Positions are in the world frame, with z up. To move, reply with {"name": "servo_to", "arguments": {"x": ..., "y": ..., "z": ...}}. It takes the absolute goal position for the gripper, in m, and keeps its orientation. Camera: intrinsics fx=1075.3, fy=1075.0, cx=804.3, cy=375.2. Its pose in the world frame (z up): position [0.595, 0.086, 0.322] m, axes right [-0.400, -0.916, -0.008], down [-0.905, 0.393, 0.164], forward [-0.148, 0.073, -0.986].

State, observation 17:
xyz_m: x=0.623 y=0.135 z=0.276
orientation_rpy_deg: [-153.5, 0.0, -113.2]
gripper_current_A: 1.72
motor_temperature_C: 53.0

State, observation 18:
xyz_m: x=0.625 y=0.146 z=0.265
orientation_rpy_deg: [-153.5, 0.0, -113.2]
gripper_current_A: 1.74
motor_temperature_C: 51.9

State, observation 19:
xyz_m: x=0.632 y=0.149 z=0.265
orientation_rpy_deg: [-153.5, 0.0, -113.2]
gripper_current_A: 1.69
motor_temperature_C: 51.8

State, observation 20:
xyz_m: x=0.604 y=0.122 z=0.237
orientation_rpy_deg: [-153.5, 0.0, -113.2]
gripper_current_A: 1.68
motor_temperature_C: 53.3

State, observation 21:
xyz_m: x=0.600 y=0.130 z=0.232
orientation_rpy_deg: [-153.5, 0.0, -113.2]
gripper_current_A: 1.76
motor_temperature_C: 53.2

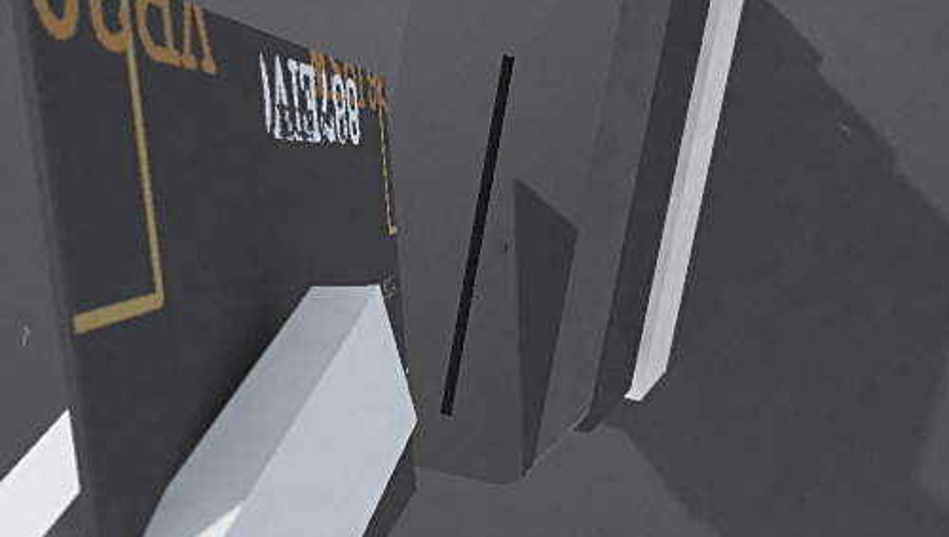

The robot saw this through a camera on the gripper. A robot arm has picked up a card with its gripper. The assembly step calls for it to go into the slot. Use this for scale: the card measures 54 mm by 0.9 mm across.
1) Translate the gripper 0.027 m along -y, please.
{"name": "servo_to", "arguments": {"x": 0.600, "y": 0.103, "z": 0.232}}

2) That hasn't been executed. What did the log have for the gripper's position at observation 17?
x=0.623 y=0.135 z=0.276

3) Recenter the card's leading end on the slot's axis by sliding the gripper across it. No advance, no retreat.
{"name": "servo_to", "arguments": {"x": 0.604, "y": 0.124, "z": 0.232}}
